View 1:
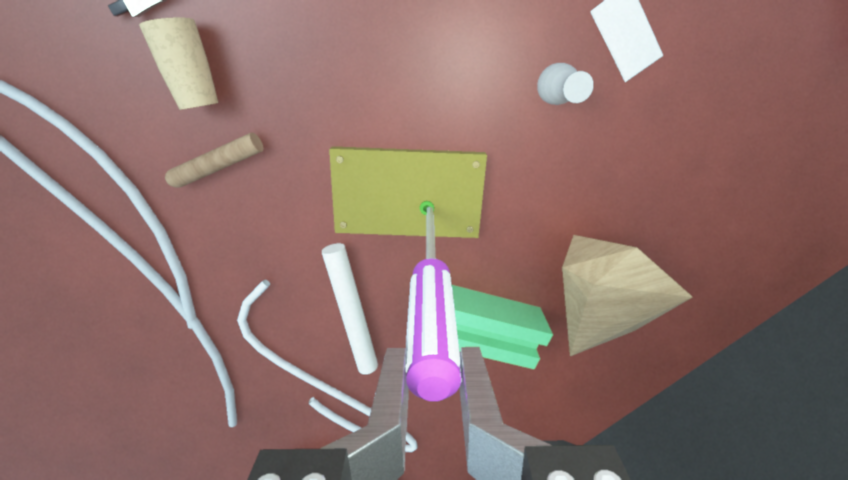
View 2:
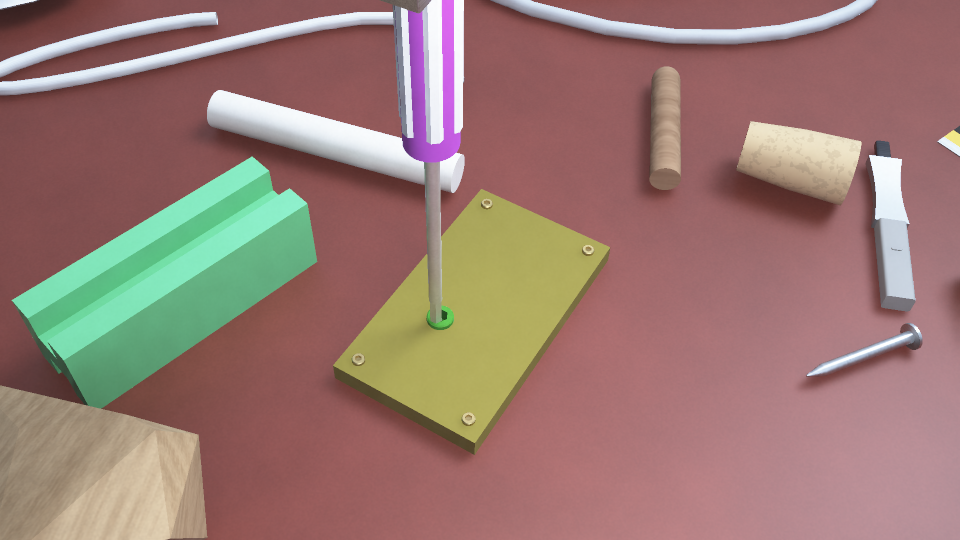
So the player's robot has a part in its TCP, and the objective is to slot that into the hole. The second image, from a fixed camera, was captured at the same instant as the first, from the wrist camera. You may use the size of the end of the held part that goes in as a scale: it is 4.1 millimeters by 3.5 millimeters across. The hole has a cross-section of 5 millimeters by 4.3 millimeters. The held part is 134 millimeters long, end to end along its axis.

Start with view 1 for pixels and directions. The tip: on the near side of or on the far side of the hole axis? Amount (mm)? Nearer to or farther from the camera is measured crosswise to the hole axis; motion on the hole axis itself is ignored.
0.5 mm to the far side
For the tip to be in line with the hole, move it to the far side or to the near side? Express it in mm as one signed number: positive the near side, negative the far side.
0.5
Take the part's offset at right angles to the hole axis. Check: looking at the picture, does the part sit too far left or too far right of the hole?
Too far right
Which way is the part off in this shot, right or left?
It's off to the right.
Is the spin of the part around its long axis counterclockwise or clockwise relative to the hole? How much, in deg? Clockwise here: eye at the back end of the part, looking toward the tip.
4° counterclockwise
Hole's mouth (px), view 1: [426, 208]
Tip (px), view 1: [430, 209]
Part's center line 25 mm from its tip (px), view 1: [430, 226]
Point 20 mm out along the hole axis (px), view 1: [426, 221]
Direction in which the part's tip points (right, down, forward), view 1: [0.01, -0.42, 0.91]
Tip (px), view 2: [436, 318]
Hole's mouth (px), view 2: [440, 315]
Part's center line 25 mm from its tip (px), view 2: [434, 267]
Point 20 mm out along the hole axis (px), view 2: [439, 275]
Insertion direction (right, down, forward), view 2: [-0.02, 0.63, 0.78]
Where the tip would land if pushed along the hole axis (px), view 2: [436, 319]
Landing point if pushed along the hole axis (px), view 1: [430, 209]
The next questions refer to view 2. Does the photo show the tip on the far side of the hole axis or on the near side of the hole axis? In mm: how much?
1.3 mm to the near side
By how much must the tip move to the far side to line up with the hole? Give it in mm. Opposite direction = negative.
1.3
